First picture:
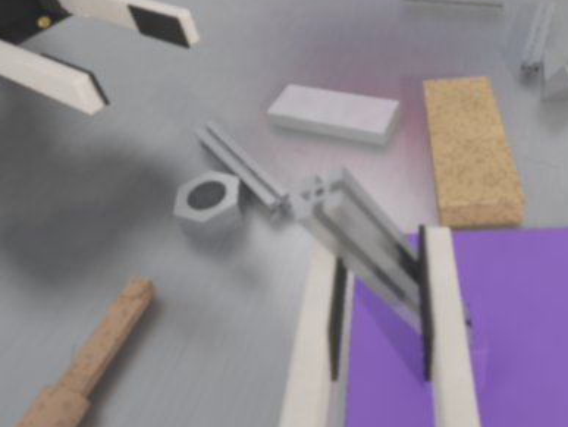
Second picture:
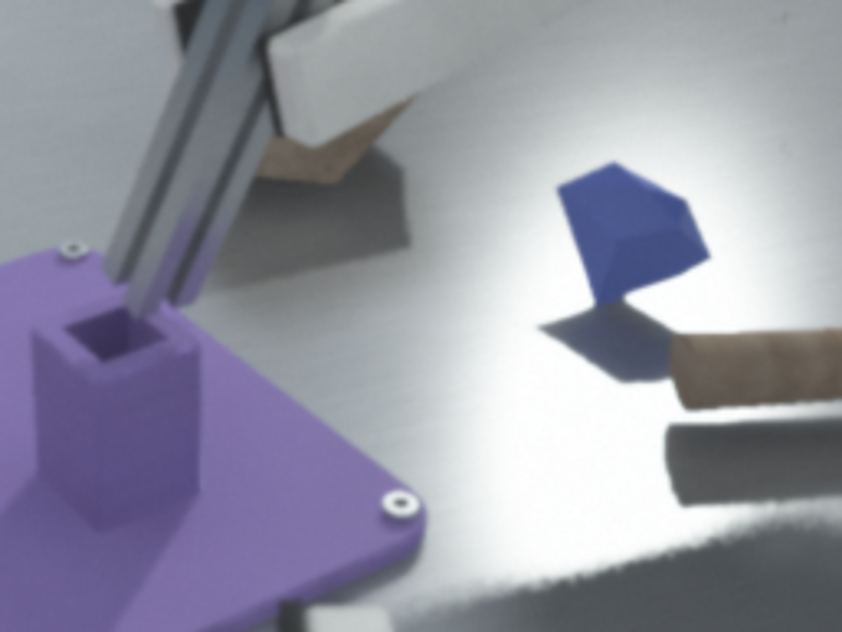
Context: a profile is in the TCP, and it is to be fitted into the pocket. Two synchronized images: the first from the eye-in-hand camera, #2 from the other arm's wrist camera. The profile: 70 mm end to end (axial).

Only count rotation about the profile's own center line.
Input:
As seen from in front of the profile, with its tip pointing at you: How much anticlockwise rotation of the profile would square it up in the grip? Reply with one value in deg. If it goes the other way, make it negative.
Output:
1

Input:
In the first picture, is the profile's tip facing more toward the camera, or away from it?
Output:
away
